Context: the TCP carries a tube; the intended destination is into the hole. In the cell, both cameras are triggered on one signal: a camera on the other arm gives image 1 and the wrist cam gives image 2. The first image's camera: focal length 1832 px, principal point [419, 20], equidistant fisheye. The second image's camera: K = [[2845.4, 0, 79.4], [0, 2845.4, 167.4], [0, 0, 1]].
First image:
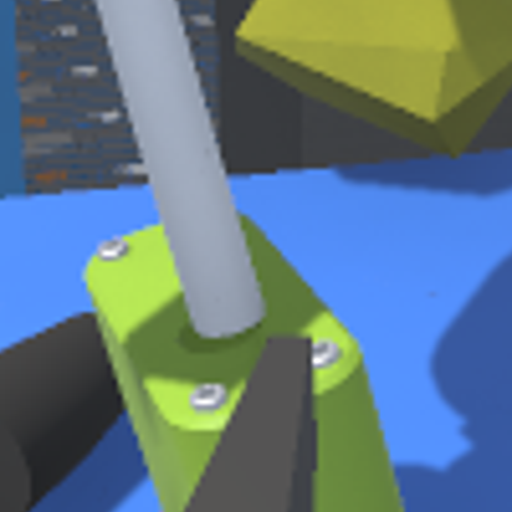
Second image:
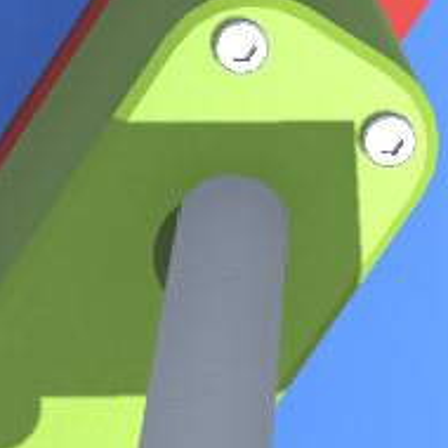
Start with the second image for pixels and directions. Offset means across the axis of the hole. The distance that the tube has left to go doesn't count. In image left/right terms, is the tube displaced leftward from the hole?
No

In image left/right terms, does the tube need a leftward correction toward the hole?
Yes

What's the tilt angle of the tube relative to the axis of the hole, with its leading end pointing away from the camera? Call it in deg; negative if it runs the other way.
-6

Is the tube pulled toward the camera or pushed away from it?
pulled

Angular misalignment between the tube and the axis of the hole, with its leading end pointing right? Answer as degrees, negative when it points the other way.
7

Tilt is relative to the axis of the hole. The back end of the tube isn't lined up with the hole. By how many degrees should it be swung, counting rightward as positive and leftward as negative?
+7°
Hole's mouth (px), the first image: [219, 329]
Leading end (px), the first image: [230, 322]
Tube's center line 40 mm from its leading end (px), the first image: [141, 20]
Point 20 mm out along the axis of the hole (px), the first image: [178, 192]
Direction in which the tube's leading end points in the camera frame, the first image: [0.24, 0.95, 0.21]
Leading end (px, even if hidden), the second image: [233, 221]
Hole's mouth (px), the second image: [218, 255]
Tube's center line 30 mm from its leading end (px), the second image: [213, 377]
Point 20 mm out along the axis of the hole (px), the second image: [230, 328]
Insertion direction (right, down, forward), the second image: [0.00, -0.25, 0.97]
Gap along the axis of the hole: 2.3 mm
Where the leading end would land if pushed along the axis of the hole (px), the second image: [231, 214]
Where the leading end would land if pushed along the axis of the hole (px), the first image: [235, 338]
